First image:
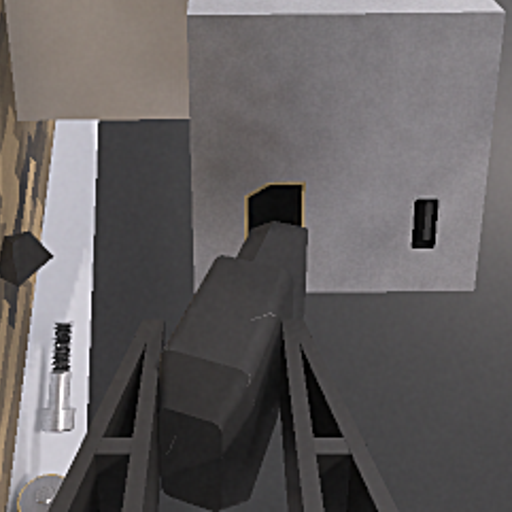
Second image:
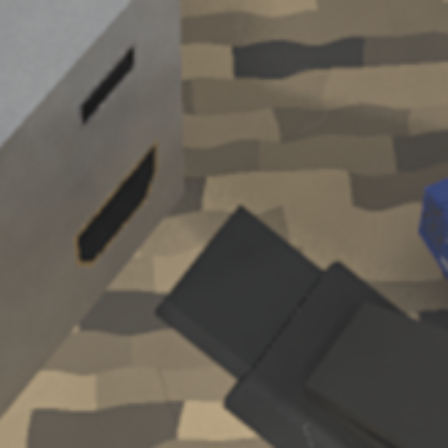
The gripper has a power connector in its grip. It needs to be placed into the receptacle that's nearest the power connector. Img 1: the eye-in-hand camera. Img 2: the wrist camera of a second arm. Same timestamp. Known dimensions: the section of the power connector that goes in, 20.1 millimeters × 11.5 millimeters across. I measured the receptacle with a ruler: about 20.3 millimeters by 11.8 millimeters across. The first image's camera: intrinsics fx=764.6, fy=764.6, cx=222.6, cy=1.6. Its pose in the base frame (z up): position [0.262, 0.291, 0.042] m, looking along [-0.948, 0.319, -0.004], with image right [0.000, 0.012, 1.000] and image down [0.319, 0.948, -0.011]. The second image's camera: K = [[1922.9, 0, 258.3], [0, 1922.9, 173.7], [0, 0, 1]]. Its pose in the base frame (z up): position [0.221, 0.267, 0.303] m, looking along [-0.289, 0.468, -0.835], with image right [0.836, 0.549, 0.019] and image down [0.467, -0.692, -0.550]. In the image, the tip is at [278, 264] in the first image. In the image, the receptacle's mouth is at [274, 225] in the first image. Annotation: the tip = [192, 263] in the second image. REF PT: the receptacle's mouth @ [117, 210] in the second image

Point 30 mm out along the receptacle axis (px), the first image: [284, 324]
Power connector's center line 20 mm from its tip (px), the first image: [247, 333]
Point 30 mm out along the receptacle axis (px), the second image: [281, 305]
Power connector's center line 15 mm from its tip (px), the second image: [269, 324]
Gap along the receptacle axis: 14.8 mm
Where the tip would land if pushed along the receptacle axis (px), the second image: [113, 216]
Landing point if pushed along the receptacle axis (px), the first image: [273, 220]
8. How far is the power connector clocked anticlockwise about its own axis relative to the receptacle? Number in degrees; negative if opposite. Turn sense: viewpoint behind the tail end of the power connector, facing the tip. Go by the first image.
-1
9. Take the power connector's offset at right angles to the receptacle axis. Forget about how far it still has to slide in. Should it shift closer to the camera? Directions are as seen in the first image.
No
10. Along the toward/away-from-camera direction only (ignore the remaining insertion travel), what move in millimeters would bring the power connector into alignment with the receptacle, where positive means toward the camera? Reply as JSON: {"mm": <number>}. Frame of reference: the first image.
{"mm": -1.3}
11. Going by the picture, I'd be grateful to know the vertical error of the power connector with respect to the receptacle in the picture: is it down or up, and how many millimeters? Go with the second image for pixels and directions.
Down, 1.2 mm
